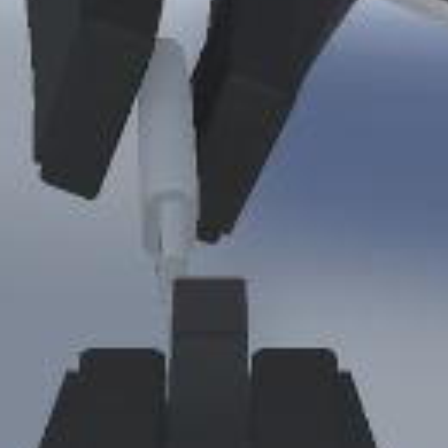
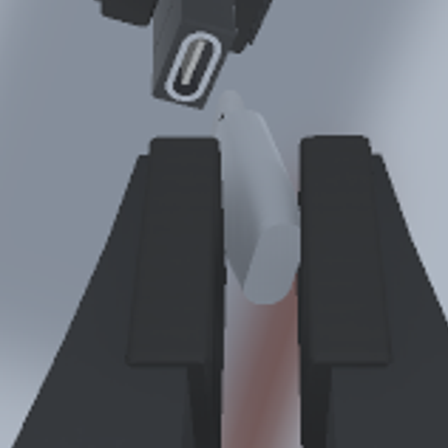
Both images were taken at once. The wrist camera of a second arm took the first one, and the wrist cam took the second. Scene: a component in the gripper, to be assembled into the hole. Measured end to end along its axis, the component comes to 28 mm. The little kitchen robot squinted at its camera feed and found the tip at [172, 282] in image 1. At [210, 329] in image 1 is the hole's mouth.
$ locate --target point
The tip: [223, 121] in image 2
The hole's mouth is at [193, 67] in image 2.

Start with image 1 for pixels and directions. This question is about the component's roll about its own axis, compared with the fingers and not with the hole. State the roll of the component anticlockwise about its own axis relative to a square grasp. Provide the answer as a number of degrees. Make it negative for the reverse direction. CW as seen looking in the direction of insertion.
-16
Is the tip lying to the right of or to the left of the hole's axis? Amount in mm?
left, 3.6 mm
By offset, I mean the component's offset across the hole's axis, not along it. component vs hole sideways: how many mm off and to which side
3.6 mm, left
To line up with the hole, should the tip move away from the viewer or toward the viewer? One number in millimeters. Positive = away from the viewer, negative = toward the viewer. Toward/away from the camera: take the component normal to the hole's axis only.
-0.5
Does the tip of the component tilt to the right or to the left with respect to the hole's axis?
right
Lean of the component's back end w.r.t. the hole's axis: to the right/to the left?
left
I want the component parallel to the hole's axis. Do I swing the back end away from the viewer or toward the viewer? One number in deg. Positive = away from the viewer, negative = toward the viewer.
+14
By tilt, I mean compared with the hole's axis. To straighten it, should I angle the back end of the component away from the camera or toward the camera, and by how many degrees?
Away from the camera, 14 degrees
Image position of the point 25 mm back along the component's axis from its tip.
[162, 95]
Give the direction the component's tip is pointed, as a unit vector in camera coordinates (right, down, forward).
[0.06, 0.89, -0.46]
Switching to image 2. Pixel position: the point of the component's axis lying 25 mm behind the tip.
[267, 245]
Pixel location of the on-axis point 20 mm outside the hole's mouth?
[195, 187]
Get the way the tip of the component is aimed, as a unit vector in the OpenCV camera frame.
[-0.20, -0.60, 0.77]
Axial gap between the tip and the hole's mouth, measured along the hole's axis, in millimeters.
7.8 mm
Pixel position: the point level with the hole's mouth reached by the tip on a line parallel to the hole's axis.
[221, 78]
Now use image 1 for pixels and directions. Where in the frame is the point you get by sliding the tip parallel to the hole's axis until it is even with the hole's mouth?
[170, 333]
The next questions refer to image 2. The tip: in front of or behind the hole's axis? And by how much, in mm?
behind, 1.6 mm
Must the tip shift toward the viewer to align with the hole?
yes
